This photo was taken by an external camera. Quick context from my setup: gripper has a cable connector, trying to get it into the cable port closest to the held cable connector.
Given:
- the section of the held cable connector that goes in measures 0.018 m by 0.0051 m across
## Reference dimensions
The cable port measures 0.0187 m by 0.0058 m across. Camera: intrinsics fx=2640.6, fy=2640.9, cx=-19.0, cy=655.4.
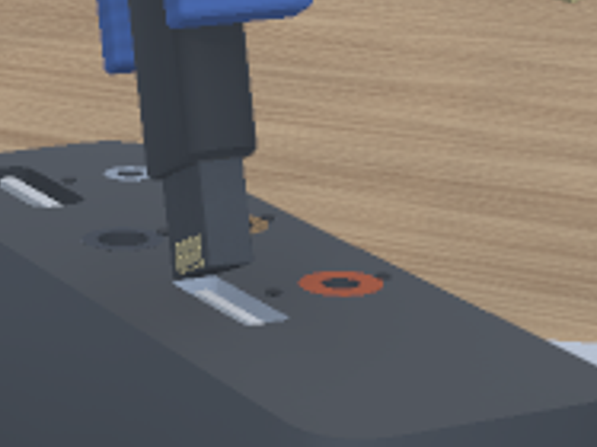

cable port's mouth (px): (229, 300)
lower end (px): (212, 271)
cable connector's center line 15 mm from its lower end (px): (198, 140)
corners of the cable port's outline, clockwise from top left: (171, 282), (214, 275), (291, 318), (246, 325)
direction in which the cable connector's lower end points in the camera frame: [0.12, 0.99, 0.08]
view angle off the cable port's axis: 73°
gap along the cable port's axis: 4 mm
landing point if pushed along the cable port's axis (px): (211, 309)
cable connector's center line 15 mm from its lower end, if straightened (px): (215, 142)
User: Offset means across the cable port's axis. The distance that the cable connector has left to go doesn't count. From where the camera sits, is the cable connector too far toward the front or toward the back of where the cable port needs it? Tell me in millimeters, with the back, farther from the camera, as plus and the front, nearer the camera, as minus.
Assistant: -4 mm
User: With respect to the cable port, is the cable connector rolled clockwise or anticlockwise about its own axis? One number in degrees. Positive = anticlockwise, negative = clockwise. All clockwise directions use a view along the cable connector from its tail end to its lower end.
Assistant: -12
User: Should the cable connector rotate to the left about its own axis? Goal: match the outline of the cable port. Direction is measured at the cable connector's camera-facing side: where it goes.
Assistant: no
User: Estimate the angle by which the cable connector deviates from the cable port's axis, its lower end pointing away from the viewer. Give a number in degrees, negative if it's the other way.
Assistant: -20
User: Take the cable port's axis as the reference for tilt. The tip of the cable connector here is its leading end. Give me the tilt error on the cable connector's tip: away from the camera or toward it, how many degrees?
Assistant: Toward the camera, 20°
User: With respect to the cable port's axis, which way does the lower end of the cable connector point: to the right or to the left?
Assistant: right
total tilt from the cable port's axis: 21°
